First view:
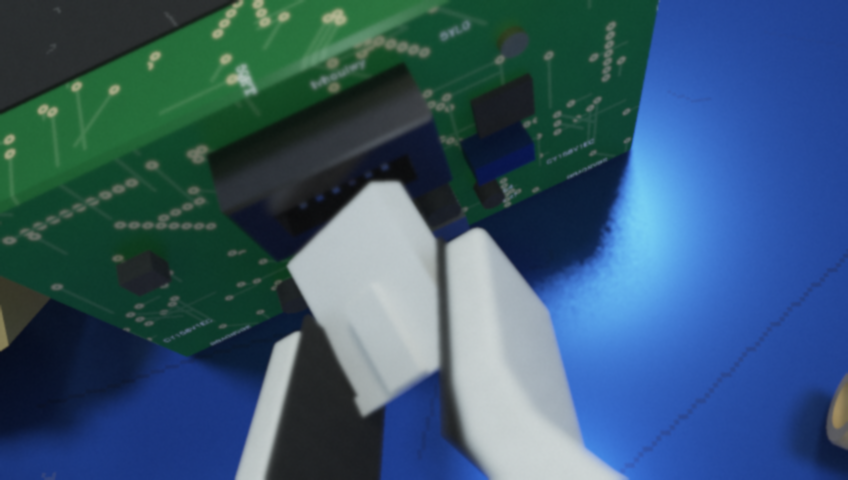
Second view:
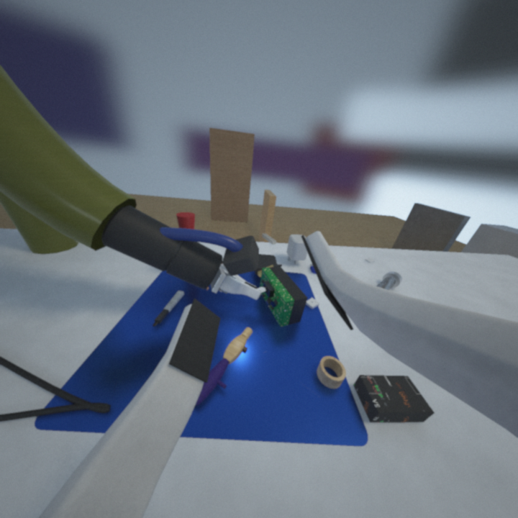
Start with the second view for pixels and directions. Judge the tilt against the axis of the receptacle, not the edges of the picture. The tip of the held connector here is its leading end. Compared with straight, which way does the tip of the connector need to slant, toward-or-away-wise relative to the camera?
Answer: Away from the camera
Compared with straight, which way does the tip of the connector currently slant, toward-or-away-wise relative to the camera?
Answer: Toward the camera
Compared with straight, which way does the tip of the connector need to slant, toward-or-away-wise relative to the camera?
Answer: Away from the camera
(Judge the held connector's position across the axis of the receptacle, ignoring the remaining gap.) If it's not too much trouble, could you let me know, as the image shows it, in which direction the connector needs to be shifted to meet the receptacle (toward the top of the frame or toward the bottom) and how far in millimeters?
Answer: Toward the bottom of the frame, 1.7 mm
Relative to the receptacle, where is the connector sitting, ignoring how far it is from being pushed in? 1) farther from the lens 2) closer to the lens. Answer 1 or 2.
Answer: 1
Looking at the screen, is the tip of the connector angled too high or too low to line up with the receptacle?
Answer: Too high
